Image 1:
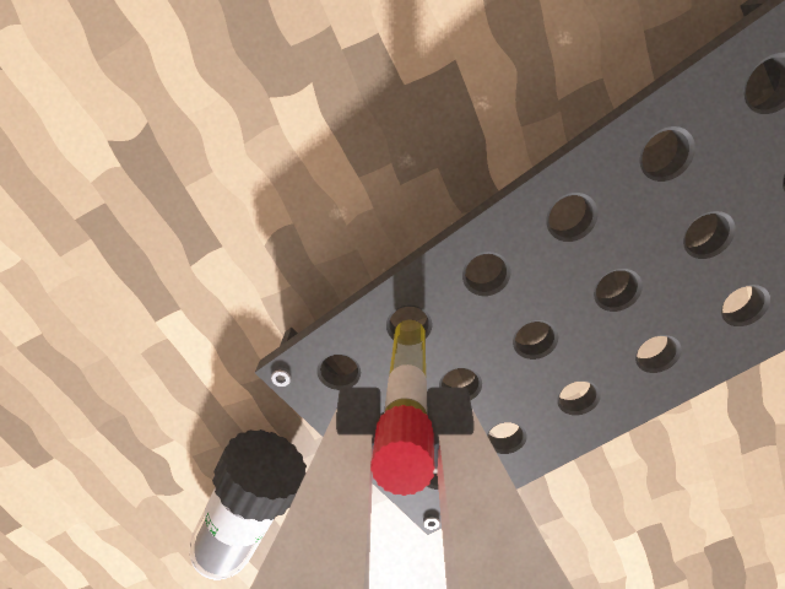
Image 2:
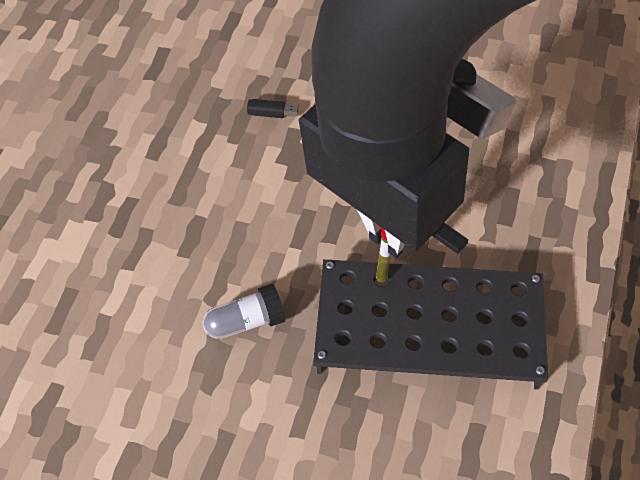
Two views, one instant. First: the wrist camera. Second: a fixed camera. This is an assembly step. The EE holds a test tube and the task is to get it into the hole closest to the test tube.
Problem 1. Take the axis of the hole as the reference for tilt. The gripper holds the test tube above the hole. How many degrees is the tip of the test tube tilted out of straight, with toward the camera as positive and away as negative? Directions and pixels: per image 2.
+9°
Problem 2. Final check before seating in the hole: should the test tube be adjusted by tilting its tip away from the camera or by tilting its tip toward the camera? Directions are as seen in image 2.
It should be adjusted by tilting its tip 9° away from the camera.
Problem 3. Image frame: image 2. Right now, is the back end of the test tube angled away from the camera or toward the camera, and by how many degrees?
Away from the camera, 9 degrees
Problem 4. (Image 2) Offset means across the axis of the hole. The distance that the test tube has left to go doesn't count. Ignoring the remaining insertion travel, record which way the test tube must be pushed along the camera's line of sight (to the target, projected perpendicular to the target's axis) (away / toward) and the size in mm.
Away, 1 mm
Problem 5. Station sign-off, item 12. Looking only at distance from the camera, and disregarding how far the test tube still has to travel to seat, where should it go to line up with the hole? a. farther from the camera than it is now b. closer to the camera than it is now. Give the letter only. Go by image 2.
a
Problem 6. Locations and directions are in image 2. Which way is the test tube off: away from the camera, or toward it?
toward
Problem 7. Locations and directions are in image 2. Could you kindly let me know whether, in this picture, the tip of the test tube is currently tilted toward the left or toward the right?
The tip is tilted toward the left.
